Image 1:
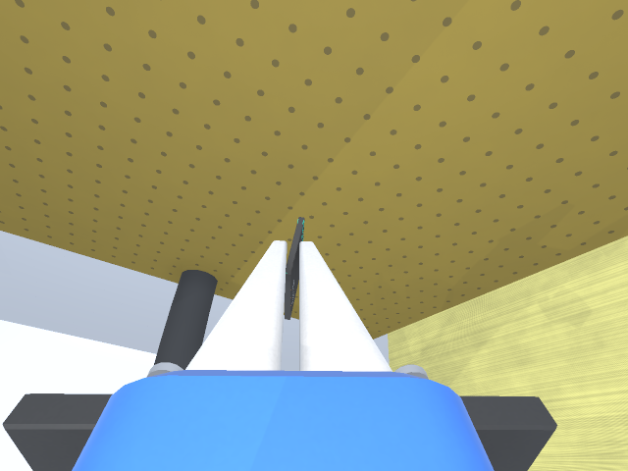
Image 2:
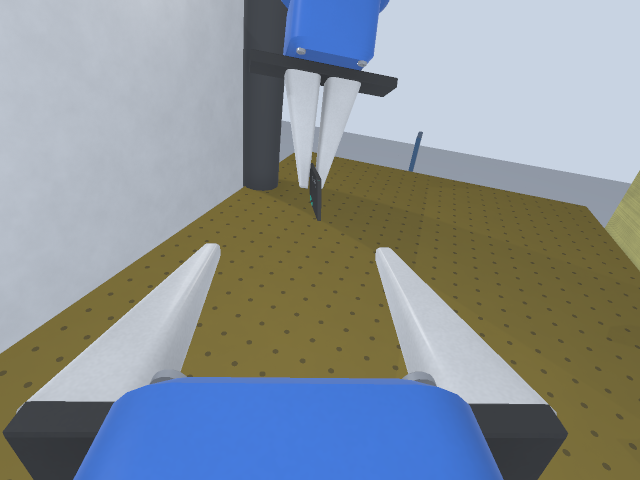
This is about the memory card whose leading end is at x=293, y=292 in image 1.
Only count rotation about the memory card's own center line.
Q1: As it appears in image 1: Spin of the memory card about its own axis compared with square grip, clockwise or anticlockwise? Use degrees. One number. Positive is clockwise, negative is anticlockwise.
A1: 10.3
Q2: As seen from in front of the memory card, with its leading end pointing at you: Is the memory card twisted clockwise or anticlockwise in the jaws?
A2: Anticlockwise
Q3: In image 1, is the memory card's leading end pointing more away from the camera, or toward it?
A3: Away
